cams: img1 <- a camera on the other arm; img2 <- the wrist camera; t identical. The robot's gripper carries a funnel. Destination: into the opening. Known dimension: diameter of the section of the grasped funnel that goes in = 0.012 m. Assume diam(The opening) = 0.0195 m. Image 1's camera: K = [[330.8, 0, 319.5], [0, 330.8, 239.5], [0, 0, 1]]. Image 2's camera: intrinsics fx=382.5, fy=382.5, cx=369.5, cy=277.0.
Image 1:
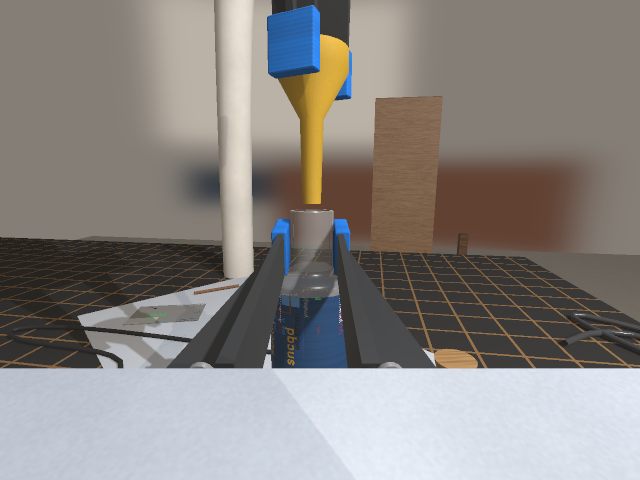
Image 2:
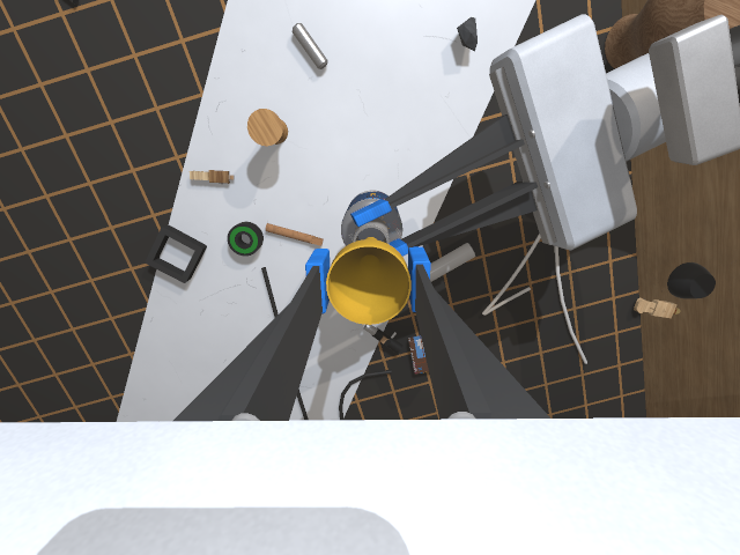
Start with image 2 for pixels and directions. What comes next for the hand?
It's lined up and straight, so guide it straight in.
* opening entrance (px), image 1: (311, 210)
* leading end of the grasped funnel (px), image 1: (311, 203)
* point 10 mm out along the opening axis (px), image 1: (311, 190)
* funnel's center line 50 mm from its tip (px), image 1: (311, 102)
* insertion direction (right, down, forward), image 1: [0.00, 0.99, 0.14]
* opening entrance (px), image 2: (371, 243)
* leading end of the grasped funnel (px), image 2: (370, 244)
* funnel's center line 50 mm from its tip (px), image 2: (369, 269)
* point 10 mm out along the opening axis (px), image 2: (370, 247)
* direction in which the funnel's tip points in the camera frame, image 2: [0.02, -0.32, 0.95]
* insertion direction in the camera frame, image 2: [0.02, -0.32, 0.95]
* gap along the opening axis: 3.5 mm
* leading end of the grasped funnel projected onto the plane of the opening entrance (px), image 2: (371, 243)
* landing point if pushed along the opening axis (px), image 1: (311, 210)
